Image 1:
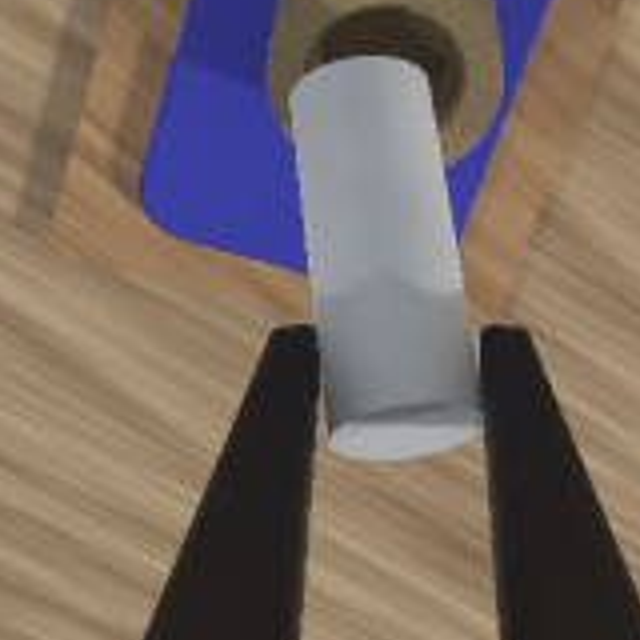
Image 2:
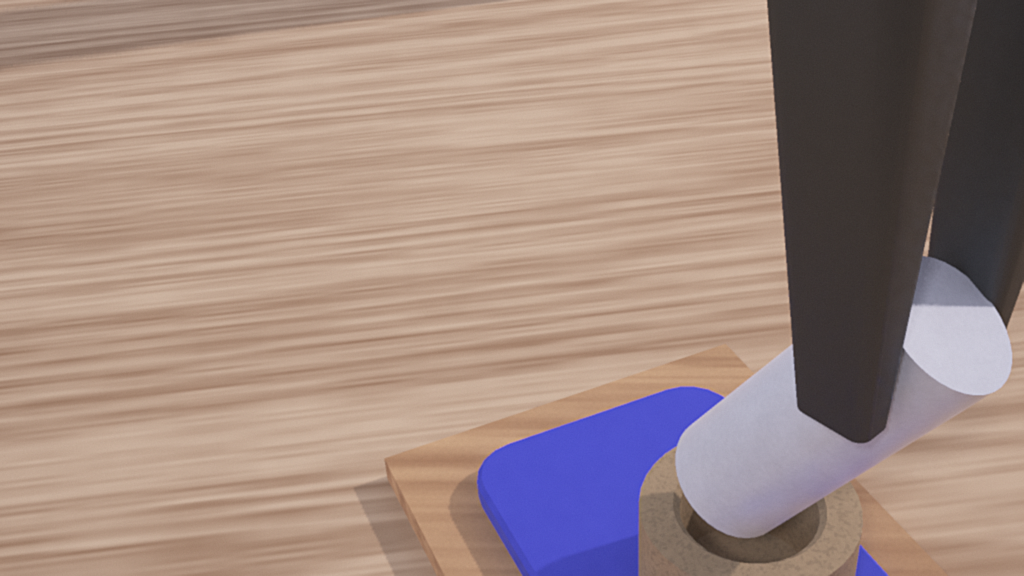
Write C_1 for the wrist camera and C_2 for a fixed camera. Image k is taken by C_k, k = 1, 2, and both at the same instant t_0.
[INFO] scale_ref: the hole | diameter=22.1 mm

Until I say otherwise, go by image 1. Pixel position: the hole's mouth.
[384, 78]
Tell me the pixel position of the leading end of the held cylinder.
[359, 94]
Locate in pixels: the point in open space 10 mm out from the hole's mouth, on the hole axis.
[384, 108]
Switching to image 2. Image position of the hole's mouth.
[749, 505]
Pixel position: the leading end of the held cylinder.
[730, 476]
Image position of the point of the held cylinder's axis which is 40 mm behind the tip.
[898, 358]
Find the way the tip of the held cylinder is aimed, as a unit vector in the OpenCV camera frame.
[-0.42, 0.51, 0.75]
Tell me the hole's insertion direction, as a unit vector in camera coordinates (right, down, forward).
[0.05, 0.82, 0.57]
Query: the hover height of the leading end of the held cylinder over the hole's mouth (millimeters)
8.1 mm
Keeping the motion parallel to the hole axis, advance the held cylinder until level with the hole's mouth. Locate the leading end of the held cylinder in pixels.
[728, 513]
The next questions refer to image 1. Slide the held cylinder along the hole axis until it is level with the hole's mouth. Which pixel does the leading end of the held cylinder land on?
[361, 70]
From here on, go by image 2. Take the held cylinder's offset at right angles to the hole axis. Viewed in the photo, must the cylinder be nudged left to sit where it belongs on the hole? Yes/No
No
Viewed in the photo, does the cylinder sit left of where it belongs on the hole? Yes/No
Yes
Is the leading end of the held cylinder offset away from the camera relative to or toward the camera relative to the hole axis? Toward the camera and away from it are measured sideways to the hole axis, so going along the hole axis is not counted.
Toward
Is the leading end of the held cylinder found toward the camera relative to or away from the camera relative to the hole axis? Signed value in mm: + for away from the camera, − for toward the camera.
-2.0
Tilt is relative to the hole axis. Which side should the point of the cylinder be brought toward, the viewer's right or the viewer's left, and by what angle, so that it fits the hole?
The viewer's right, 31°
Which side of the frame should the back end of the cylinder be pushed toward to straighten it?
Left
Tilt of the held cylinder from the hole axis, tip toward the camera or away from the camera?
Away
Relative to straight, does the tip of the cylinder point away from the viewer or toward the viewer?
away
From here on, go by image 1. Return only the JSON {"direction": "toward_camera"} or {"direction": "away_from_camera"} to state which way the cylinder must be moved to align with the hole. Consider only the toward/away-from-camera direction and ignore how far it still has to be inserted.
{"direction": "away_from_camera"}
